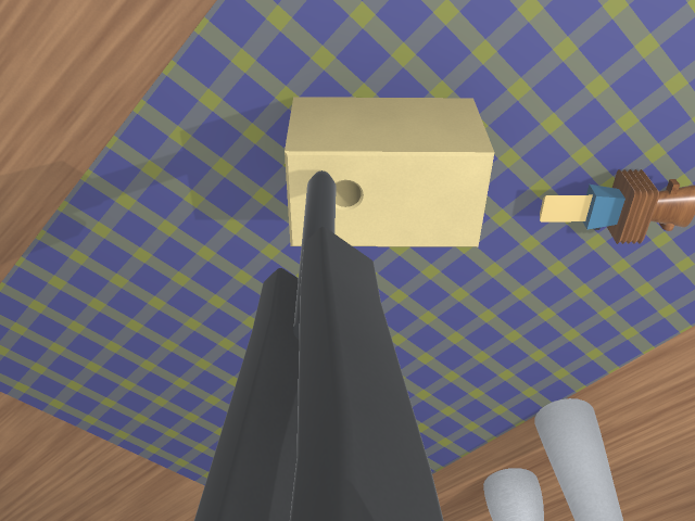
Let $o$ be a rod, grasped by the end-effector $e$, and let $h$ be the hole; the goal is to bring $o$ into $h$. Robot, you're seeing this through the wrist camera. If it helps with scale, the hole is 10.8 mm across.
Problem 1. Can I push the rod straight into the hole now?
No. Move the rod 8 mm right and 7 mm away from the camera. Then push it straight in.

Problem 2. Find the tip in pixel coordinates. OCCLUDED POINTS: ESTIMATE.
(322, 178)

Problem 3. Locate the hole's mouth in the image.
(345, 195)

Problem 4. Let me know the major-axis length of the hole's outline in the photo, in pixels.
31

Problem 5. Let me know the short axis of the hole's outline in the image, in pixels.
26

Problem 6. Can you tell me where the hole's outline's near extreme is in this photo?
(346, 181)

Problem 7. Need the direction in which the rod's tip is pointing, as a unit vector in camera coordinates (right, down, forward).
[0.00, -0.62, 0.79]

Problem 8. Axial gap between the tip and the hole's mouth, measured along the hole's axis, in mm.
2 mm

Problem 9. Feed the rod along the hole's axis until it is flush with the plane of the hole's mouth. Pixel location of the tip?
(322, 175)

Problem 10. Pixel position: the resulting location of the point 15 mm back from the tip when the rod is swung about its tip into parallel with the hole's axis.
(320, 202)
